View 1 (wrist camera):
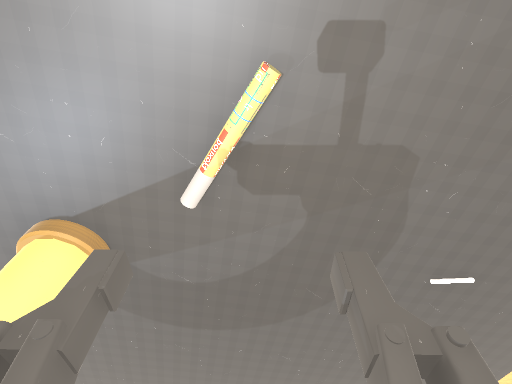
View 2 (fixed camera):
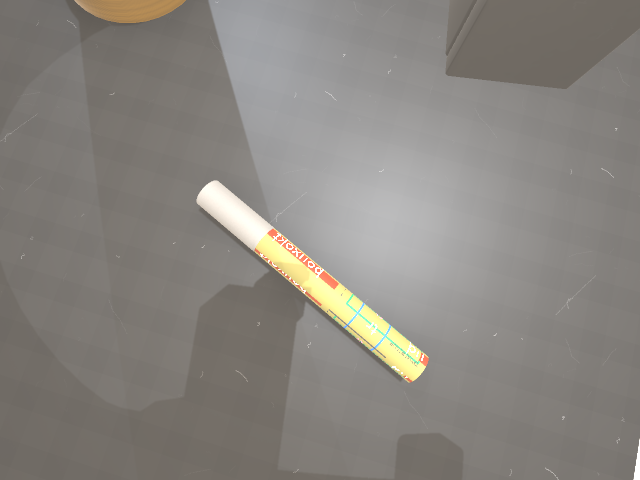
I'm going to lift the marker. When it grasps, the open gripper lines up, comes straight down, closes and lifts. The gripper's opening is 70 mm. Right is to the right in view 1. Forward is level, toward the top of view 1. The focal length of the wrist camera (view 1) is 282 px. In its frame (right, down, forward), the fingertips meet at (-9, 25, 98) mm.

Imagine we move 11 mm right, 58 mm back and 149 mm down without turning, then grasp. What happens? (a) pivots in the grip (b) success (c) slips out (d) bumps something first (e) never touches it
d
